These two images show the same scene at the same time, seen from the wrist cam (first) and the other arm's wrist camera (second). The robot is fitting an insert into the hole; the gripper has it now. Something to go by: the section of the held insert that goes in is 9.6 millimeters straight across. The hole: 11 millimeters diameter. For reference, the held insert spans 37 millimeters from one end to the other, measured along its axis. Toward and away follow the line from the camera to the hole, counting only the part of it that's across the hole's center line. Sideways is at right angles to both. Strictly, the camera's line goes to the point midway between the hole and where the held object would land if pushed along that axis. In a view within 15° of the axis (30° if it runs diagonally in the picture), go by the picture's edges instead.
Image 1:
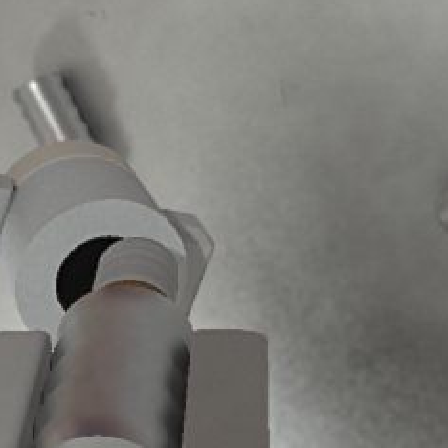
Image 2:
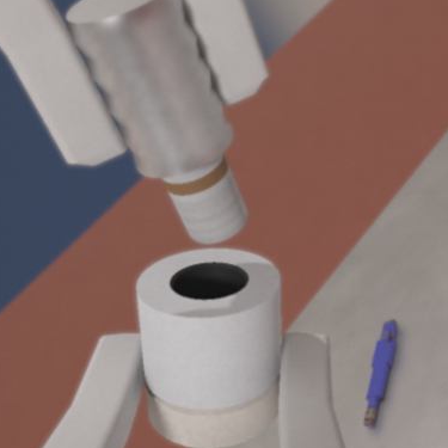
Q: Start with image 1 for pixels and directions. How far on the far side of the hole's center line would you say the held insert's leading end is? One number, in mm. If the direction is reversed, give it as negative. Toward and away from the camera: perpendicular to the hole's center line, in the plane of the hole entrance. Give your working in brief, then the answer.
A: Image 1: tip at (138, 270), hole at (103, 280)
Image 2: tip at (219, 224), hole at (209, 280)
Let g be the gap along the axis, d the offset away from image 1's camera, and s the offset to the right in image 1
s ≈ 4.3 mm
In image 1 it looks 0.9 mm out along the axis: 0.48 g + 0.88 d - 0.03 s = 0.9
In image 2 it looks 8.5 mm out along the axis: 0.88 g - 0.39 d + 0.28 s = 8.5
Solving: g = 7.1 mm, d = -2.7 mm
=> -2.7

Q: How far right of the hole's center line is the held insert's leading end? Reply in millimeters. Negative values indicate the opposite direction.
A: +4.3

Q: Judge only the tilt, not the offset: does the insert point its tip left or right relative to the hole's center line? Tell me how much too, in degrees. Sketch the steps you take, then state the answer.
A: Tip at (138, 270)
20 mm back along its center line: (121, 375)
If it were straight, that would be at (186, 351)
The difference has a component of 69.3 px left
At about 9.9 px/mm, that's 69.3 / 9.9 = 7.0 mm
Its rear end leans asin(7.0 / 20) = 20° that way, so its tip points right
=> right, 20°

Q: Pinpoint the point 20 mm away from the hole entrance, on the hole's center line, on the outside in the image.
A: (143, 358)

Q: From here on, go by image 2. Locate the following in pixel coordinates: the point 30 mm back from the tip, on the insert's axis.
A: (141, 50)

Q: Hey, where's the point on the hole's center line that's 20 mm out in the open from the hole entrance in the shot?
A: (203, 156)

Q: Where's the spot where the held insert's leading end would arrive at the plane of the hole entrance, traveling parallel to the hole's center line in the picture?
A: (220, 265)

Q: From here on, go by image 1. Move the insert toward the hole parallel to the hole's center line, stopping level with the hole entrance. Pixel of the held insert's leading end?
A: (124, 246)

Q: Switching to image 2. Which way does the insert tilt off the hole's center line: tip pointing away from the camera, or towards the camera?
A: away

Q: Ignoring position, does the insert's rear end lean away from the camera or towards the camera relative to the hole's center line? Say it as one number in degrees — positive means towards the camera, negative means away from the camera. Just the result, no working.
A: +11
